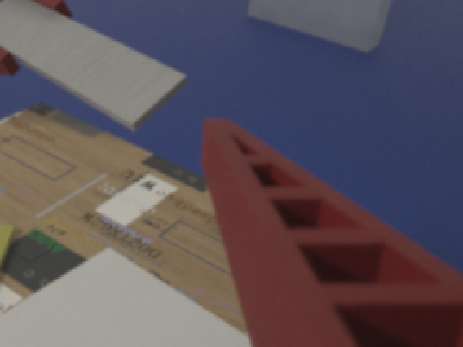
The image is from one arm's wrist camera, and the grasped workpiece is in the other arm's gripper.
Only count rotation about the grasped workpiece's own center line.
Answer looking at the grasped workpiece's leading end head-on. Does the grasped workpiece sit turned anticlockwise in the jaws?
No
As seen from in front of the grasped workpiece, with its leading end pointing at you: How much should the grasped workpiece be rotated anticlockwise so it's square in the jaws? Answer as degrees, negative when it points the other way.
6
